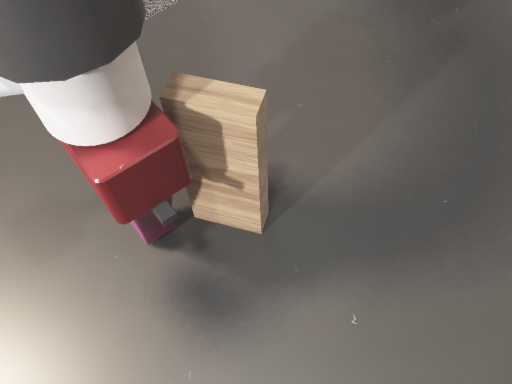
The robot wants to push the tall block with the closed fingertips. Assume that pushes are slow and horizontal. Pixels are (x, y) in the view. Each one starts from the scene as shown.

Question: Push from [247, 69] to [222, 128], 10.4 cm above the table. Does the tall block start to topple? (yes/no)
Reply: yes

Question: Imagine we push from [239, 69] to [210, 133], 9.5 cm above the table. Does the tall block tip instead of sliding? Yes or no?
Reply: Yes
